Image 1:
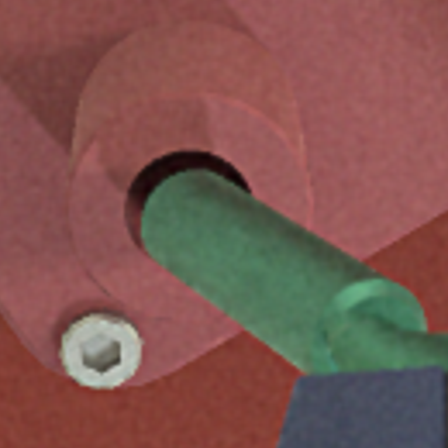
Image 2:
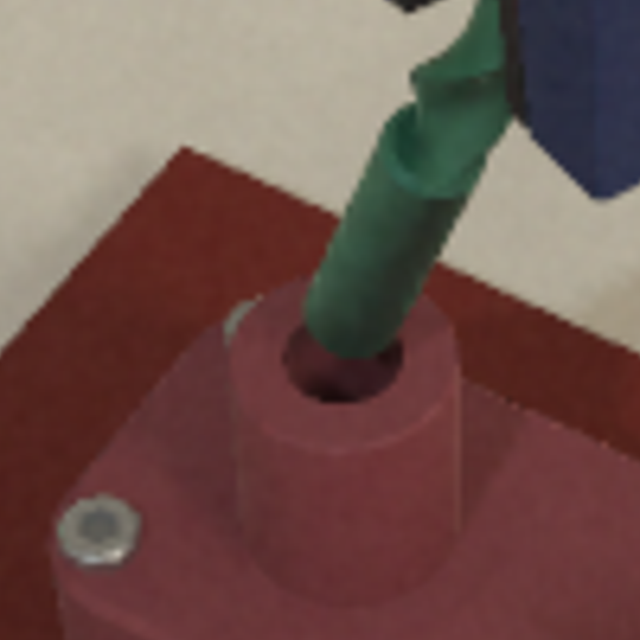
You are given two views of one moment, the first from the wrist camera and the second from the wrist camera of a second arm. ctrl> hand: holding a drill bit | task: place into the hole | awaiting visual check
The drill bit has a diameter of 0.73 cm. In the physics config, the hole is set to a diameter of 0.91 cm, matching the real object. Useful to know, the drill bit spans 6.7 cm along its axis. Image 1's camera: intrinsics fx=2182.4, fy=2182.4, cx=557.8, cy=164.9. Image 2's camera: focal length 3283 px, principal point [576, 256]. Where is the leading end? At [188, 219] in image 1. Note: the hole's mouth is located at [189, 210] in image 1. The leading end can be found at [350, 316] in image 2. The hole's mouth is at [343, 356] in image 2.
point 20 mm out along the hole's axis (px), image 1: [190, 315]
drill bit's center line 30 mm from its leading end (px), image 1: [372, 343]
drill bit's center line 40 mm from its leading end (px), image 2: [468, 79]
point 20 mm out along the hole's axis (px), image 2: [333, 180]
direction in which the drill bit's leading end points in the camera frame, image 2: [-0.25, 0.39, 0.89]
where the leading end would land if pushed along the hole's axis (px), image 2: [352, 351]
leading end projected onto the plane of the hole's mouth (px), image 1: [188, 200]
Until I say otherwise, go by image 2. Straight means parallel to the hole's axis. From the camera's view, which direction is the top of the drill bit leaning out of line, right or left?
Right
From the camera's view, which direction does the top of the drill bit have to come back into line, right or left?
Left
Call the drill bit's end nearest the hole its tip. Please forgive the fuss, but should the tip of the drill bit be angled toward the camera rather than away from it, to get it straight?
Yes
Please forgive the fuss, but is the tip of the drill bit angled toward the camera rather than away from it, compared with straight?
No
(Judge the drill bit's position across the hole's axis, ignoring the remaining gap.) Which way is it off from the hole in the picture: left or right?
Right
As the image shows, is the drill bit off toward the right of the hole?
Yes
